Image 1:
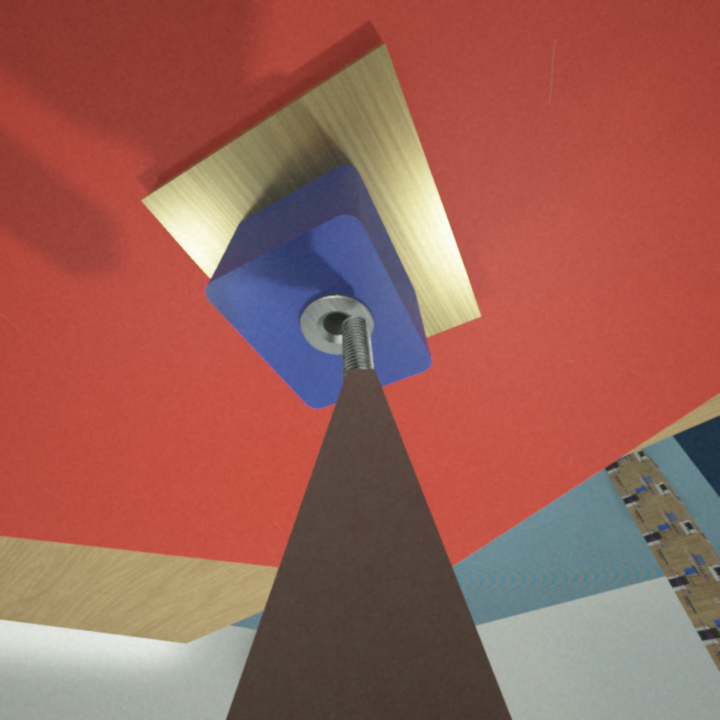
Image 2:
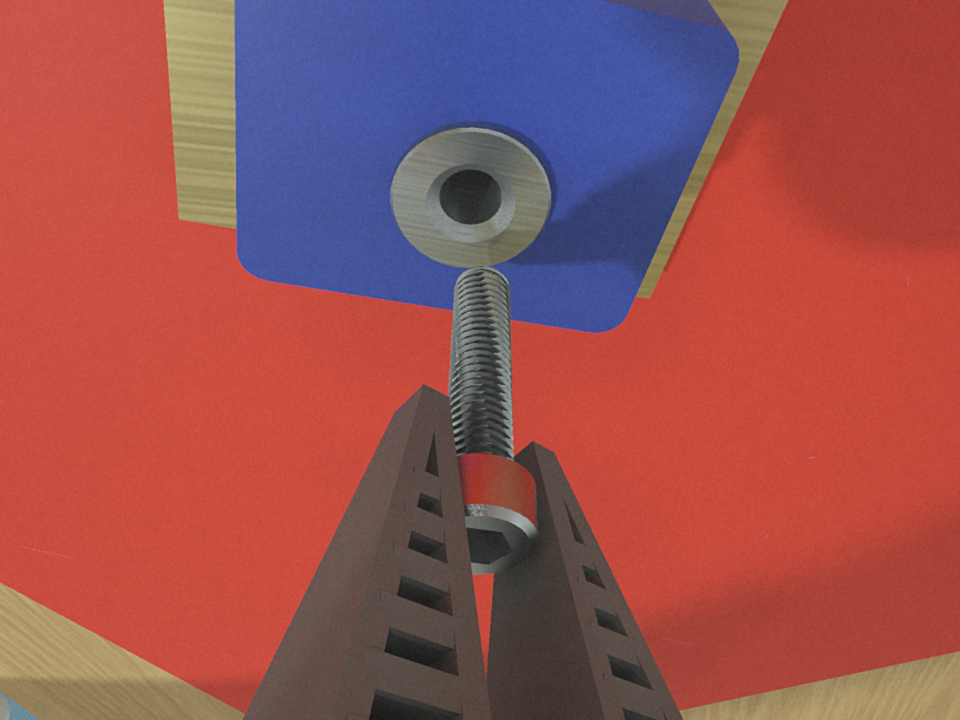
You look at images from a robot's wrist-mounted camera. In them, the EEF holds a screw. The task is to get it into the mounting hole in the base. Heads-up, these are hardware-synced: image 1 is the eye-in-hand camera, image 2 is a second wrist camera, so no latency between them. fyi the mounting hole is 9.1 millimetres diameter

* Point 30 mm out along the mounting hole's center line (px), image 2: (470, 345)
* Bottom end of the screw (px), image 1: (355, 326)
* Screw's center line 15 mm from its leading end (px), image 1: (357, 362)

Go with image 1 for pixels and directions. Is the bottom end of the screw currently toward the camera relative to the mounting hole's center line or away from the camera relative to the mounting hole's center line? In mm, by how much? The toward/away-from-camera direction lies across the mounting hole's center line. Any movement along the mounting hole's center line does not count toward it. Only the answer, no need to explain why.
Toward, 7 mm

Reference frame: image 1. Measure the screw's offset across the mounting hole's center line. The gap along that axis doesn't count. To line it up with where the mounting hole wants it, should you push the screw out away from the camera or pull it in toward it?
Push out
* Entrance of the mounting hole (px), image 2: (470, 204)
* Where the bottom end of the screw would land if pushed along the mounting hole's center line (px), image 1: (355, 310)
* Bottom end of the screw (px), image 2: (482, 286)
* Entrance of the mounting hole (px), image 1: (337, 327)
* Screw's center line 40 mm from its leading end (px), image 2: (478, 525)
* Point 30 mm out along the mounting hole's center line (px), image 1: (334, 400)
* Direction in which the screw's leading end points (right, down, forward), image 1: [-0.05, -0.69, 0.73]
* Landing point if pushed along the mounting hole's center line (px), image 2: (481, 254)
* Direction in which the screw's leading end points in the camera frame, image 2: [0.01, -0.69, 0.72]
